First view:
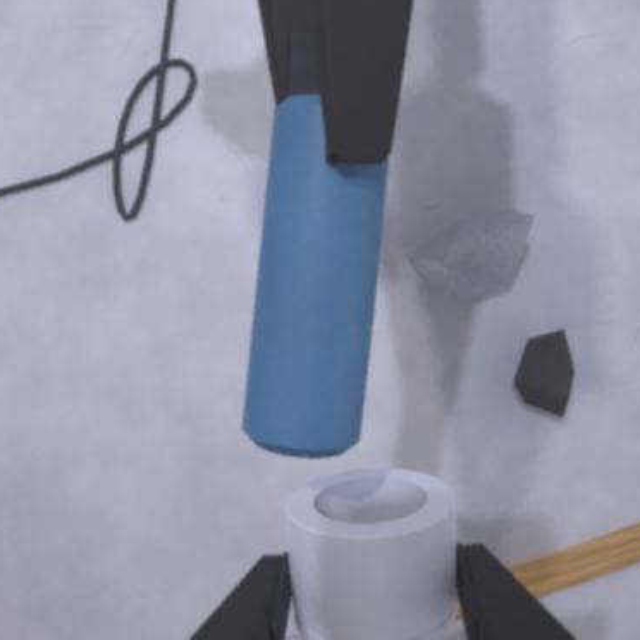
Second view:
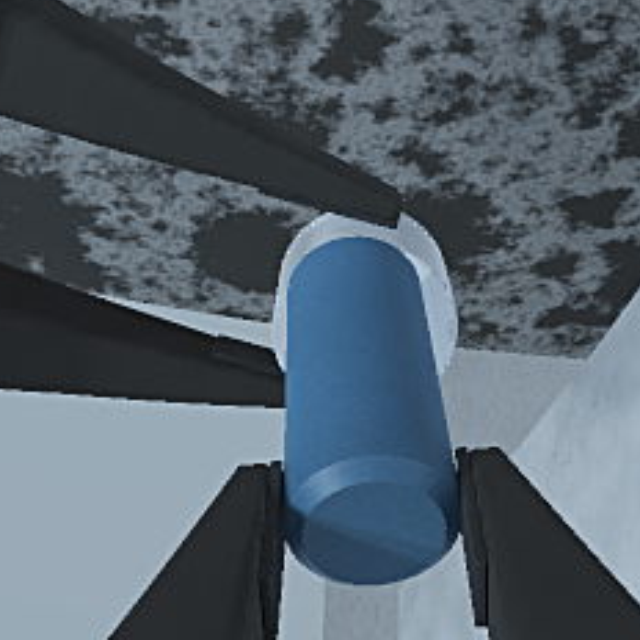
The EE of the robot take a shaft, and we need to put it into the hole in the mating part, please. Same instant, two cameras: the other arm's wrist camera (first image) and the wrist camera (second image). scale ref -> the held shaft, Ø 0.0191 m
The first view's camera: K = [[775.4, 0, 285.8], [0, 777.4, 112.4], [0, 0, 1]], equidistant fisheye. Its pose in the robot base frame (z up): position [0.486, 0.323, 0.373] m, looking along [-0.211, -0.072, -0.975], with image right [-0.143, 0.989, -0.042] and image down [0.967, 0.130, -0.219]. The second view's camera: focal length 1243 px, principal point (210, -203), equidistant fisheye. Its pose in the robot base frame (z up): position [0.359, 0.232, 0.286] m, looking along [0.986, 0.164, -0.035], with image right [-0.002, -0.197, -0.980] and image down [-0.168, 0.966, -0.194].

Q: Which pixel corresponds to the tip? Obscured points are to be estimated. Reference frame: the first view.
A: (299, 444)

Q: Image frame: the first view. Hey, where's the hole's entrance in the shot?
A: (370, 499)

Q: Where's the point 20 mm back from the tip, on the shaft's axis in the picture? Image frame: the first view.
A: (312, 324)

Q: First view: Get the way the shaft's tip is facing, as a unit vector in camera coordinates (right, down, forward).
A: [-0.10, 0.98, -0.14]

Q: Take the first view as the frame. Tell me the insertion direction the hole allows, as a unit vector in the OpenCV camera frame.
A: [0.07, 0.99, -0.08]

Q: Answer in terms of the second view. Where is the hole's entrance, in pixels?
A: (365, 331)

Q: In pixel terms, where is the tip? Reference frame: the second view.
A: (353, 288)

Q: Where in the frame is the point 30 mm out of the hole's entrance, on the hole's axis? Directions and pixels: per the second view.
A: (368, 410)

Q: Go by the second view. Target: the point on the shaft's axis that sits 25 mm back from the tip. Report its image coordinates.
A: (361, 382)

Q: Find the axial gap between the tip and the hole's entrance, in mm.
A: 12.7

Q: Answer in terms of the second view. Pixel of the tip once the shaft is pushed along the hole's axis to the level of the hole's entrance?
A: (352, 261)

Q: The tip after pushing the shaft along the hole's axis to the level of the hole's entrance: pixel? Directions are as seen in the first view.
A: (304, 514)

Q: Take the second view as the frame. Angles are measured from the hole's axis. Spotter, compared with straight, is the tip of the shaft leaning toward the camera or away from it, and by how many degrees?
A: Toward the camera, 10°

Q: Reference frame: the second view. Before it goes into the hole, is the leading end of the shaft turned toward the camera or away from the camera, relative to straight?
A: toward

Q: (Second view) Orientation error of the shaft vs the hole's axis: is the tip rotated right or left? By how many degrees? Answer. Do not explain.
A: 2° left

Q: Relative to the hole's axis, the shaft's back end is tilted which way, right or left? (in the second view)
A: Right

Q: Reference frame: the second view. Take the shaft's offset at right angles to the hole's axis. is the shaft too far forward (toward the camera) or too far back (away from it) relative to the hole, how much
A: too far forward, 11.9 mm

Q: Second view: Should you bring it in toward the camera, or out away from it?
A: Out away from it

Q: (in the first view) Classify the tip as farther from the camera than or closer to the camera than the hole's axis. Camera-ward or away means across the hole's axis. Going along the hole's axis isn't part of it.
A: Closer
